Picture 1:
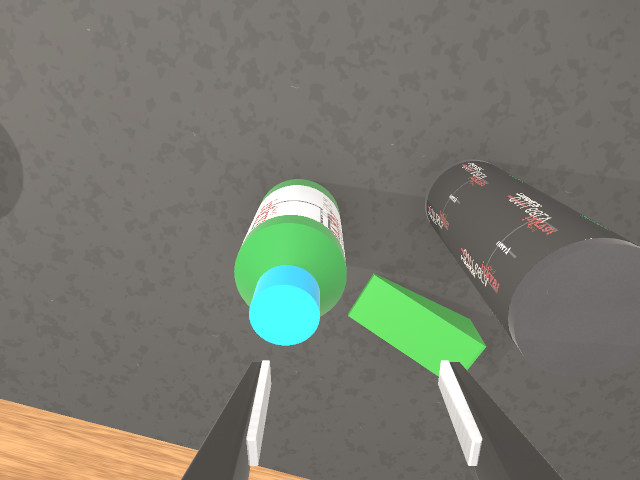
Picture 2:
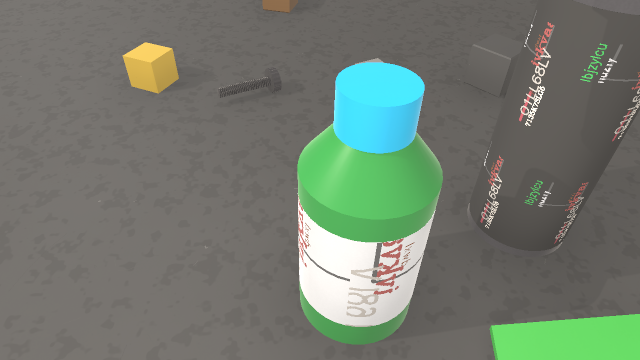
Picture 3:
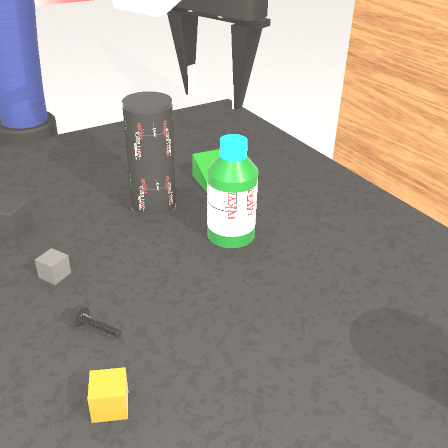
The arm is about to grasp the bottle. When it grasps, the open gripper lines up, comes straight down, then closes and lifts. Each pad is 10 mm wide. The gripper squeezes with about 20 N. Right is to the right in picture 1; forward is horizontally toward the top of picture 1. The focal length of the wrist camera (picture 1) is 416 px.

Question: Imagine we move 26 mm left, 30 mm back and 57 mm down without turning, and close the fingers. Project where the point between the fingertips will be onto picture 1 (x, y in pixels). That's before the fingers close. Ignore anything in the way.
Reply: (288, 340)

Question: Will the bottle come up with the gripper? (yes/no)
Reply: no

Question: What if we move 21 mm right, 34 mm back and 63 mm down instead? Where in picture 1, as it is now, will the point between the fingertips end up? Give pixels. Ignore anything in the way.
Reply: (386, 340)

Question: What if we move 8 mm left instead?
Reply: (329, 371)

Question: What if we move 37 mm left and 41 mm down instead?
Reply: (255, 303)

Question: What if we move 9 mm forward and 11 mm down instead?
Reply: (353, 327)
